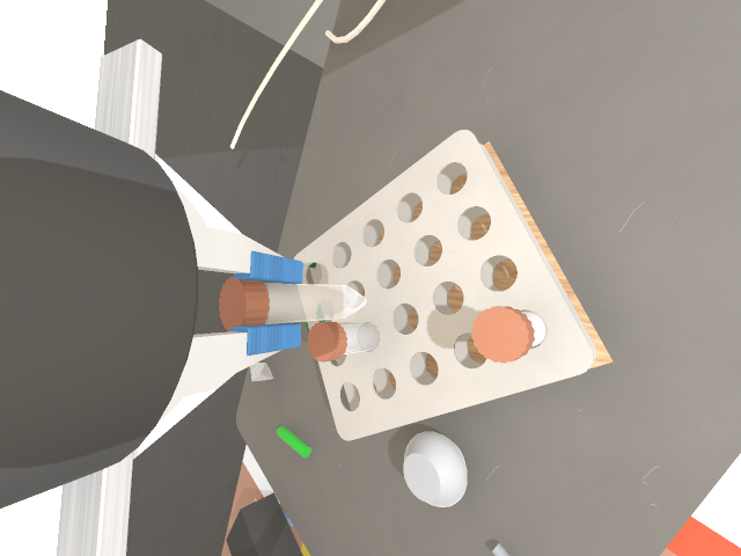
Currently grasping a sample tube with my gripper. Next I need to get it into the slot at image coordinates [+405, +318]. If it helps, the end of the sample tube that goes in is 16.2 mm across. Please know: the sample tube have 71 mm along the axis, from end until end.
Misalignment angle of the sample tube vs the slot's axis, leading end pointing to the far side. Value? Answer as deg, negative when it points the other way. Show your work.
If it were straight, the sample tube would be seen about 38° from end-on
It's seen about 42° from end-on
Its rear end leans 42 - 38 = 4° to the far side, so its leading end points to the near side
Final answer: -4
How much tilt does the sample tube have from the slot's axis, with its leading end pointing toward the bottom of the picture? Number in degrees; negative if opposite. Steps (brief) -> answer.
Leading end at [363, 301]
50 mm back along its center line: [282, 303]
If it were straight, that would be at [287, 298]
The difference has a component of 4.4 px toward the bottom of the picture
At about 2.47 px/mm, that's 4.4 / 2.47 = 1.8 mm
Its rear end leans asin(1.8 / 50) = 2° that way, so its leading end points toward the top of the picture
Final answer: -2
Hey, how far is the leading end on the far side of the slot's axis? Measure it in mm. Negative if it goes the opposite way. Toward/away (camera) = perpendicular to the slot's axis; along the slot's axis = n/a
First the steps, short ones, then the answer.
Leading end at [363, 301], slot at [405, 318]
Gap along the axis ≈ 25.9 mm
Pushed straight in, it lands at [391, 302]
Its miss has a component of 13.3 px to the far side
Scale that way ≈ 1.48 px/mm
Offset = 13.3 / 1.48 = 9.0 mm
Final answer: 9.0
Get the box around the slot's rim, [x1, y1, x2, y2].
[392, 303, 418, 334]
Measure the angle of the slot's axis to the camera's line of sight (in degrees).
31°
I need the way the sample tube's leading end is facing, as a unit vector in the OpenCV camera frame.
[0.65, 0.04, 0.76]
